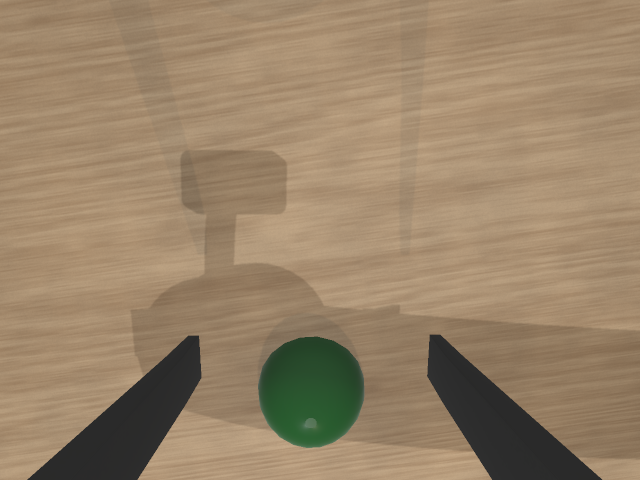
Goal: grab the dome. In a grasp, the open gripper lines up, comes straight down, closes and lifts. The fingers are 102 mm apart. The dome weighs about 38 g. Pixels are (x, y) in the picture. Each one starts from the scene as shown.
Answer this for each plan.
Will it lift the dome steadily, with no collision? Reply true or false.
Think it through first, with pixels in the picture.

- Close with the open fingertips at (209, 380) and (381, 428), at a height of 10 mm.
Way in: clear.
The fingers overlap it by 21 mm from their tips.
Width at the pads: 58 mm
Once gripped, the pads press on it about 20° from head-on.
Weight: about 38 g
Center of mass: (311, 398), 7 mm horizontally from the middle of where it's gripped
The pads can hold that.
Answer: true

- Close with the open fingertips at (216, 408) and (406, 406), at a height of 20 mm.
Way in: clear.
The fingers overlap it by 12 mm from their tips.
They meet a corner or a slope.
That's too steep for friction to hold.
Answer: false
